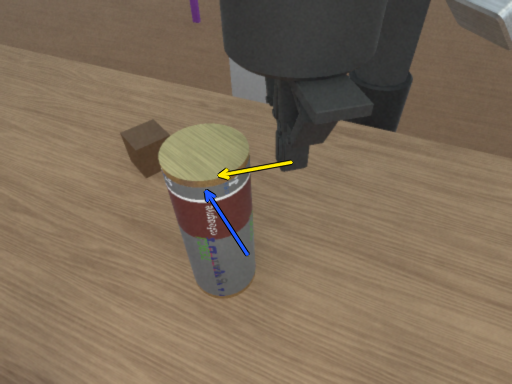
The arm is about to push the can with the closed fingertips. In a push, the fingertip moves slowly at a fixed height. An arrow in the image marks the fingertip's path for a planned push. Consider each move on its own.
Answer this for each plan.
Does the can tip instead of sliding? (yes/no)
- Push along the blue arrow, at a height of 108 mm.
yes
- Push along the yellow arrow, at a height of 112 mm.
yes
